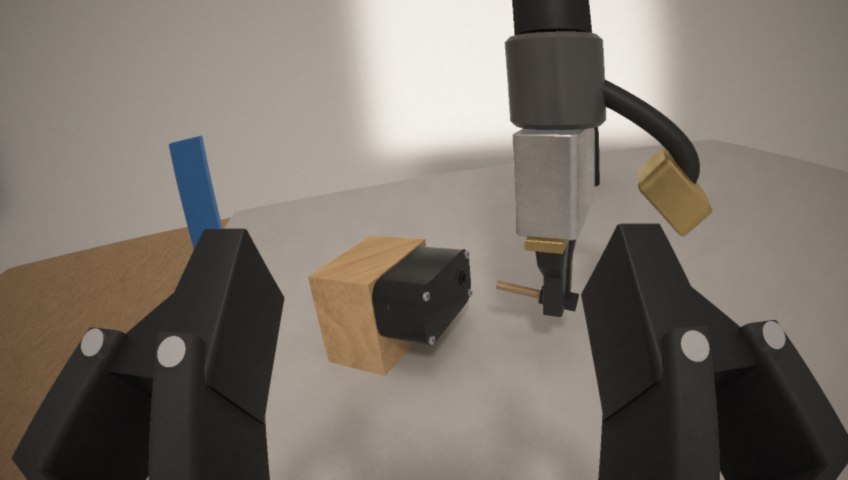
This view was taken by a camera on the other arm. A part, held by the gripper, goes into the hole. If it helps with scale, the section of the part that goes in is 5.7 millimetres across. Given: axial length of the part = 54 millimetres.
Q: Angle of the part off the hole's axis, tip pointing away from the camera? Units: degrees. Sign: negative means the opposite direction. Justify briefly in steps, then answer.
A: If it were straight, the part would be seen about 73° from end-on
It's seen about 80° from end-on
Its tail end leans 80 - 73 = 7° away from the camera, so its tip points toward the camera
=> -7
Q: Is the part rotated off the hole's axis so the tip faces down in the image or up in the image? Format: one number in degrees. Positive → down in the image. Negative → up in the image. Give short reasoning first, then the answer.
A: Tip at (497, 284)
50 mm back along its center line: (570, 301)
If it were straight, that would be at (571, 291)
The difference has a component of 10.3 px down in the image
At about 1.57 px/mm, that's 10.3 / 1.57 = 6.6 mm
Its tail end leans asin(6.6 / 50) = 8° that way, so its tip points up in the image
=> -8
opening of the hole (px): (463, 278)
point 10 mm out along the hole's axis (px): (477, 279)
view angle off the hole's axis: 68 degrees
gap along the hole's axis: 23.4 mm
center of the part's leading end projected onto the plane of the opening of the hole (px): (464, 281)
